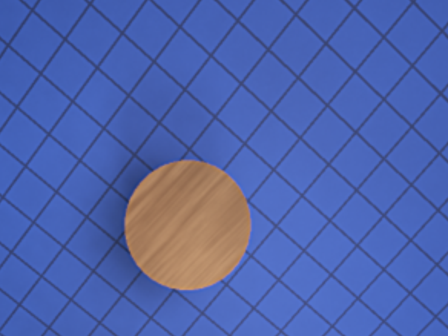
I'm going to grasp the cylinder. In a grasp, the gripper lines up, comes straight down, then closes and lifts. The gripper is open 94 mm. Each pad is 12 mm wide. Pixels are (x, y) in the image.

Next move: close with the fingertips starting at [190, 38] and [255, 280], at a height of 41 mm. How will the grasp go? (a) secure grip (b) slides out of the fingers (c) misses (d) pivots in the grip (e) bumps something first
b
